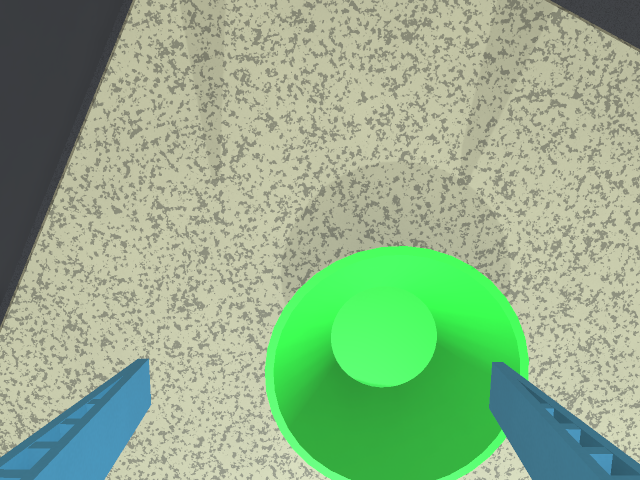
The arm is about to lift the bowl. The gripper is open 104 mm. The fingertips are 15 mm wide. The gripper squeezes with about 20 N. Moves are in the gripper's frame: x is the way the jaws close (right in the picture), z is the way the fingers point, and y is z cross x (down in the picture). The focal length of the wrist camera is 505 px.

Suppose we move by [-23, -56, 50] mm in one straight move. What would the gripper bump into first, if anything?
Nothing

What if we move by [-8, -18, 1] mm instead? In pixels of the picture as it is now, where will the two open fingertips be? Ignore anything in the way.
[122, 324] and [468, 328]

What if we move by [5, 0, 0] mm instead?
[166, 382] and [506, 385]

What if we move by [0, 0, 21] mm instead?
[170, 355] and [470, 358]
